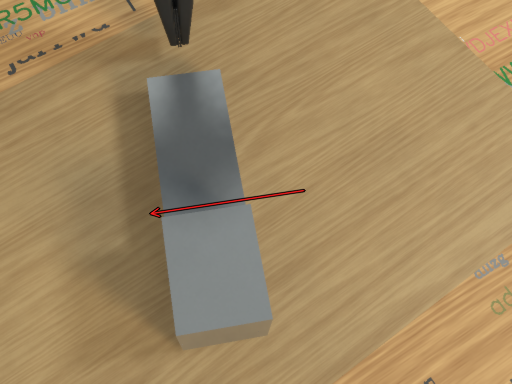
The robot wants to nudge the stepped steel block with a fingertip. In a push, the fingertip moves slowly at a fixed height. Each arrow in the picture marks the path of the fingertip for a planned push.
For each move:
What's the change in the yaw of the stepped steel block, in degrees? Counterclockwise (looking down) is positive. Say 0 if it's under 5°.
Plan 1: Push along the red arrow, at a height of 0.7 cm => 37
